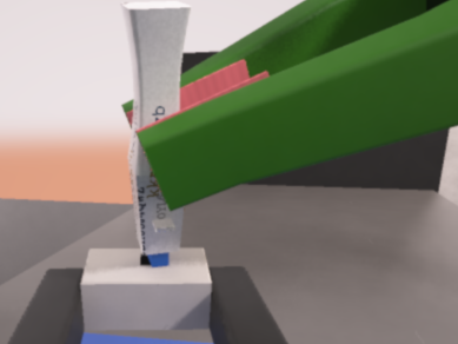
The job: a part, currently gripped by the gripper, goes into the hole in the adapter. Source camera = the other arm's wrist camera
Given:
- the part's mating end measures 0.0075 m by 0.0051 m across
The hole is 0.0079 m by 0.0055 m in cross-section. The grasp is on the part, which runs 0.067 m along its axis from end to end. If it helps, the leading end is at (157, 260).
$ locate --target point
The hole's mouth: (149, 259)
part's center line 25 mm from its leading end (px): (156, 182)
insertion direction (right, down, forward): [0.01, 0.88, 0.47]
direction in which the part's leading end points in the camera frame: [0.02, 0.84, 0.55]
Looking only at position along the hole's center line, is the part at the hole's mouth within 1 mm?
yes
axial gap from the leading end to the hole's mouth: 0.5 mm
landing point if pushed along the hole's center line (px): (157, 262)
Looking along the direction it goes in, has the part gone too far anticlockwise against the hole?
Yes
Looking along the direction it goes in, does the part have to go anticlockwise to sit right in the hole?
No
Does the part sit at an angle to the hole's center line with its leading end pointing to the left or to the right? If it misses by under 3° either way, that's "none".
none
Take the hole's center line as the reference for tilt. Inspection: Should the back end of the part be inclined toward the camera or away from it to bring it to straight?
The back end should be inclined 5° away from the camera.
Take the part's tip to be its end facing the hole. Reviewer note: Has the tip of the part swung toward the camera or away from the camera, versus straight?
The tip has swung 5° away from the camera.
